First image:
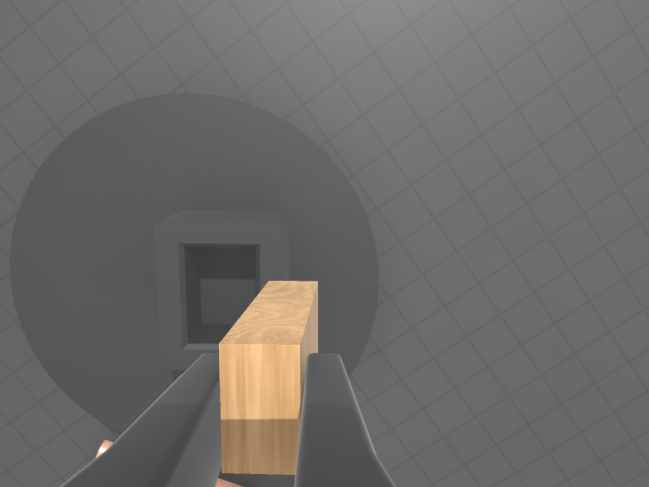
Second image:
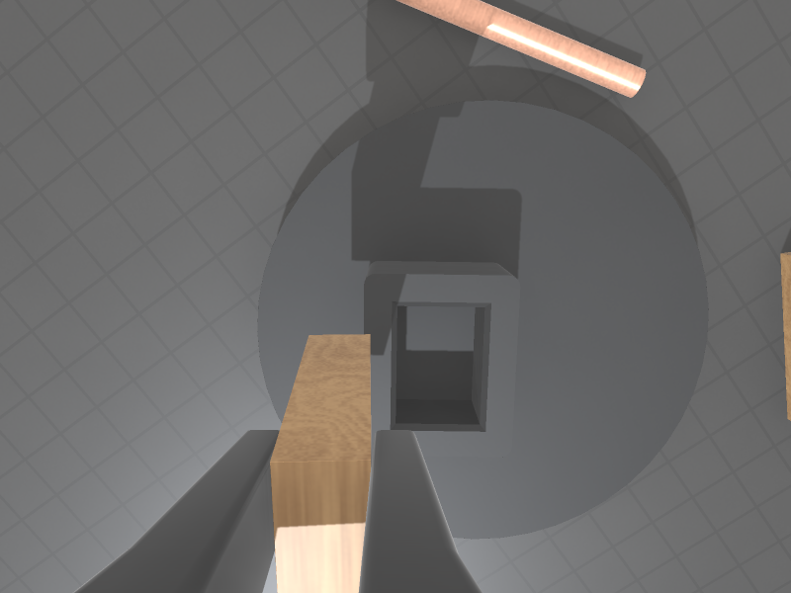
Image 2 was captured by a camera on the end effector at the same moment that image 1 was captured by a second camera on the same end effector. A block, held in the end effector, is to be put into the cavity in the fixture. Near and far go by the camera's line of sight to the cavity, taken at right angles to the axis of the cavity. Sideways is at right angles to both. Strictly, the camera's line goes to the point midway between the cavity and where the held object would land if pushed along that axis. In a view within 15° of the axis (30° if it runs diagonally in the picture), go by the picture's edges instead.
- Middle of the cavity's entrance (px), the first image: (220, 297)
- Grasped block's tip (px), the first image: (293, 321)
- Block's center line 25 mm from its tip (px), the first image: (281, 354)
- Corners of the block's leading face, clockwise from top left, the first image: (269, 280), (318, 281), (318, 361), (269, 360)
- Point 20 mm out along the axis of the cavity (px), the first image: (203, 321)
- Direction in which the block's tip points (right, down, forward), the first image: [0.04, -0.12, 0.99]
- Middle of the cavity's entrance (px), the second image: (439, 368)
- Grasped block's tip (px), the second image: (340, 382)
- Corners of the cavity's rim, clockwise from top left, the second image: (397, 307), (485, 308), (480, 426), (395, 425)
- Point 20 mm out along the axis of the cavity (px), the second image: (446, 397)
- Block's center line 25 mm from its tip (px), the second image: (334, 438)
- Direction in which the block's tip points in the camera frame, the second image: [-0.04, -0.25, 0.97]
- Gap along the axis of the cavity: 15.5 mm
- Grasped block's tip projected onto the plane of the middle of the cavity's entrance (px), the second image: (346, 361)
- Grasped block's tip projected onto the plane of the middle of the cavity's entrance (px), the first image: (297, 303)

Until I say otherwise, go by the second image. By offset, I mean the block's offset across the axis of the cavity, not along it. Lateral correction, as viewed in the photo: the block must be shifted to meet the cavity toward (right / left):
Right

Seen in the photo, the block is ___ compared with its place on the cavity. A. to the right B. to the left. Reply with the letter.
B

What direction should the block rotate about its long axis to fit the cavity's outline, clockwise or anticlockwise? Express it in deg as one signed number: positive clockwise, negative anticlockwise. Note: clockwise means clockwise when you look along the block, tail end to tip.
1

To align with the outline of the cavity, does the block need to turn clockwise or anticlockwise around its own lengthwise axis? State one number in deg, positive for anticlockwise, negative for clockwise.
-1

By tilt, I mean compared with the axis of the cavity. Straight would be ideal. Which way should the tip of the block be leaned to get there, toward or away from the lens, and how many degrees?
Away from the lens, 4°

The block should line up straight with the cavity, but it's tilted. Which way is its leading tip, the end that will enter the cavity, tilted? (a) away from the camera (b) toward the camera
b

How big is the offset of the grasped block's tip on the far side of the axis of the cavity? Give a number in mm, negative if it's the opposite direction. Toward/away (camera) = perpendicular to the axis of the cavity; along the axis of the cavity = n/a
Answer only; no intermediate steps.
-1.4

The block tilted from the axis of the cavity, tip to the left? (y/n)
Yes

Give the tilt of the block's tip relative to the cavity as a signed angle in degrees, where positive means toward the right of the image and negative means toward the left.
-2°
